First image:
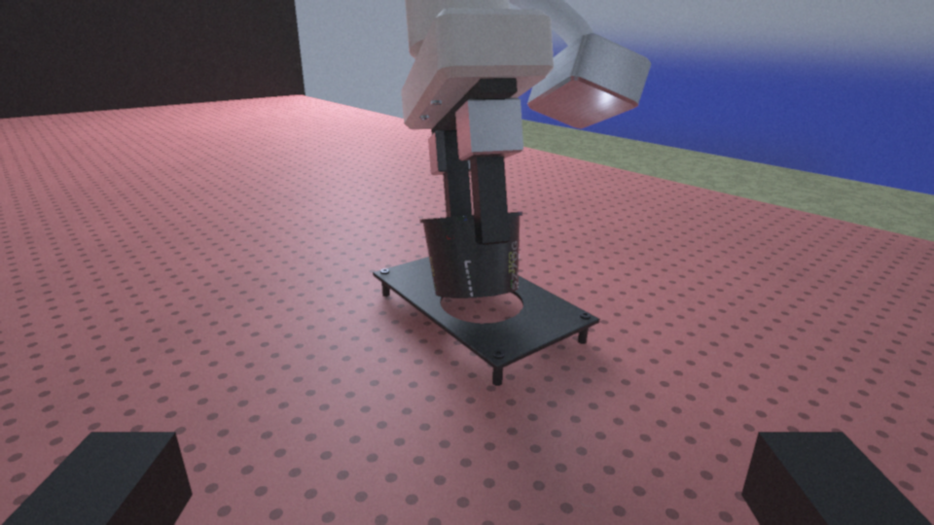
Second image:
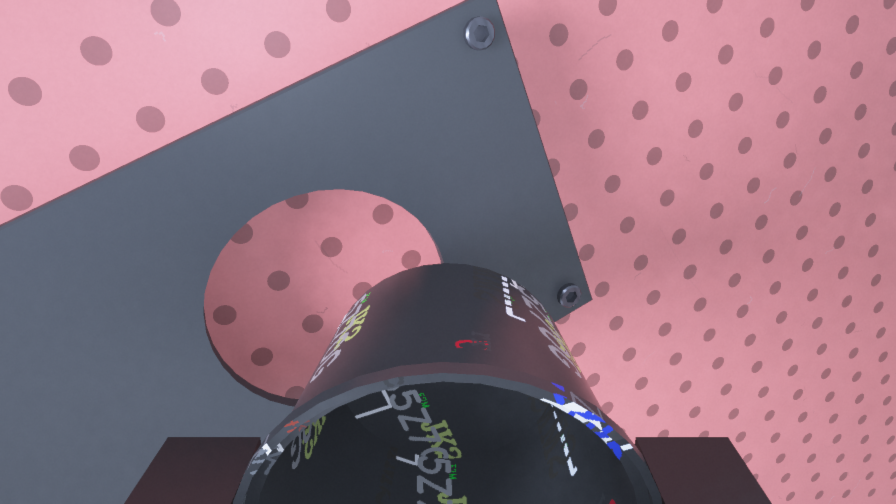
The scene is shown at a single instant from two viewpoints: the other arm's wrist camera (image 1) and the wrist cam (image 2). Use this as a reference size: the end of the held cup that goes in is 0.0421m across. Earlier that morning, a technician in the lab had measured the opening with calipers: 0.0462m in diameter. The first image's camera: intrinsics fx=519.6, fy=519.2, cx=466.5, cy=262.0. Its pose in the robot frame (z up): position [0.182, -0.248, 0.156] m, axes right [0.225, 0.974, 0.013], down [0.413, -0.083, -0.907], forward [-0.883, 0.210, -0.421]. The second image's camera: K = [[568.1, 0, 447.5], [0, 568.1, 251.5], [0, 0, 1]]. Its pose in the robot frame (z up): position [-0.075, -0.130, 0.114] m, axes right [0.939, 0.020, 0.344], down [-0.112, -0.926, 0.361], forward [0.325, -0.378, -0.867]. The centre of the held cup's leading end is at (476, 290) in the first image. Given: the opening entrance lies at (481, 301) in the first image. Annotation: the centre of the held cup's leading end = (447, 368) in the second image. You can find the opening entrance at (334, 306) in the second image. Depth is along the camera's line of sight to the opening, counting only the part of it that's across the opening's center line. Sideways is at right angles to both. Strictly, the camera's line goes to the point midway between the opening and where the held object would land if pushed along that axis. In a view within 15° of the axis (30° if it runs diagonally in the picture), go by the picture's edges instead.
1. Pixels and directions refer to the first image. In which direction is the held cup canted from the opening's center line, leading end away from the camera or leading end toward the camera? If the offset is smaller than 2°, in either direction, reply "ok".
toward
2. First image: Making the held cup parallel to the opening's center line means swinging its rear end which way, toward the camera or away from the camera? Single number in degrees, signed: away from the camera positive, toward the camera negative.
-19
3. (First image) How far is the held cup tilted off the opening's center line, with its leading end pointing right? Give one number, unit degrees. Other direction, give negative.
6
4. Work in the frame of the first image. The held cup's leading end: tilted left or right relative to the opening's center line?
right
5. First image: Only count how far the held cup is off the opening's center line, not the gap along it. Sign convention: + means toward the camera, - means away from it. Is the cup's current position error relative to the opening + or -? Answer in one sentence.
The error is +.
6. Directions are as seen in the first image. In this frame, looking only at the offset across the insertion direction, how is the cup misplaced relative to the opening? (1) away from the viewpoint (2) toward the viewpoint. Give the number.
2
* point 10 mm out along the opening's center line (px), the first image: (482, 285)
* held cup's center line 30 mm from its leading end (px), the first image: (472, 232)
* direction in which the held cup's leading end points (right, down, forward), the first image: [0.08, 0.99, 0.09]
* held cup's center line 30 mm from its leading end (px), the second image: (447, 498)
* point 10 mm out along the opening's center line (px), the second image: (344, 331)
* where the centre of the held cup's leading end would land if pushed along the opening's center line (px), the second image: (420, 326)
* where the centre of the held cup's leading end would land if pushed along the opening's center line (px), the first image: (476, 318)
